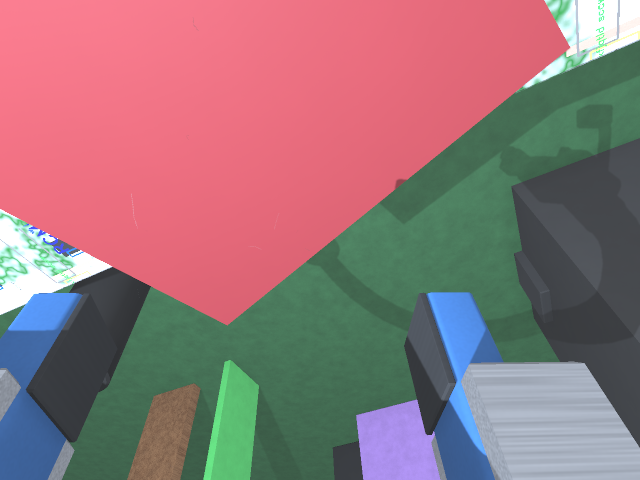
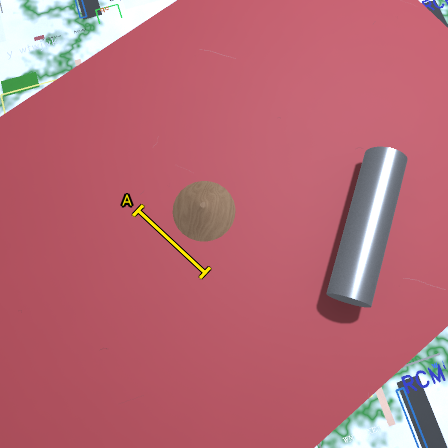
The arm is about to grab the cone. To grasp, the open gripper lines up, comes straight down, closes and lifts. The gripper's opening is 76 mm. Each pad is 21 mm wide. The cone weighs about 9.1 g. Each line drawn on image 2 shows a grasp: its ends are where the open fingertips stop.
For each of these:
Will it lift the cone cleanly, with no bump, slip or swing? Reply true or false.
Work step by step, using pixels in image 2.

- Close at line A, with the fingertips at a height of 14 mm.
Open fingertips: (138, 210) and (205, 272)
Way in: clear.
Between the pads: nothing. They close 20 mm to the side of it.
Answer: false
